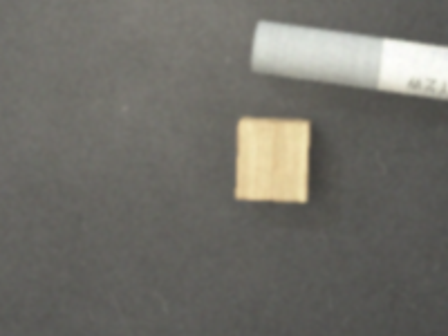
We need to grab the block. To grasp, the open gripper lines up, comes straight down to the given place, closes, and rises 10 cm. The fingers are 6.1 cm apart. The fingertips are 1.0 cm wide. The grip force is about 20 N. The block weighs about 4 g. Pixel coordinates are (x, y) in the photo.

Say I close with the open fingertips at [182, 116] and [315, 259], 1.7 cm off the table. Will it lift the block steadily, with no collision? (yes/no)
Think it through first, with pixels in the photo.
Way in: clear.
Between the pads: nothing. They close 0.4 cm short of it.
Answer: no
